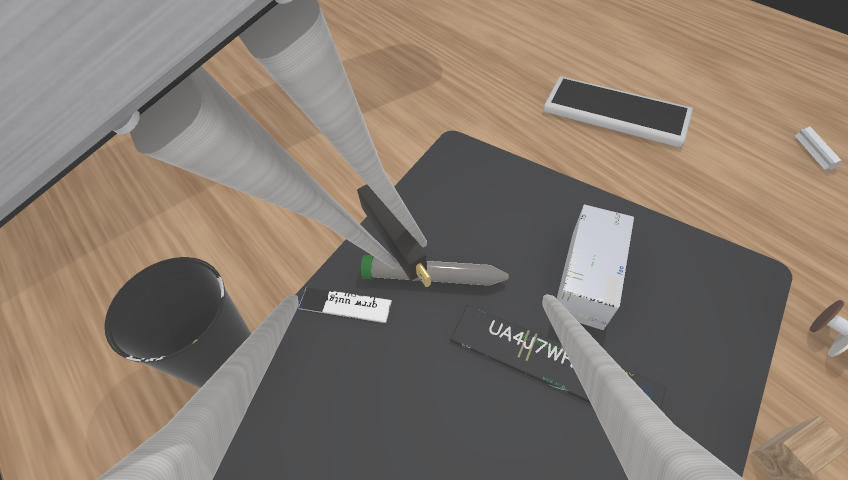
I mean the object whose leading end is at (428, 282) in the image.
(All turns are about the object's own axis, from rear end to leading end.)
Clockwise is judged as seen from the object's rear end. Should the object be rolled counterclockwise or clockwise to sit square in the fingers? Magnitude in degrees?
clockwise, 17 degrees
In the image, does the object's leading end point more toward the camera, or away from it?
toward
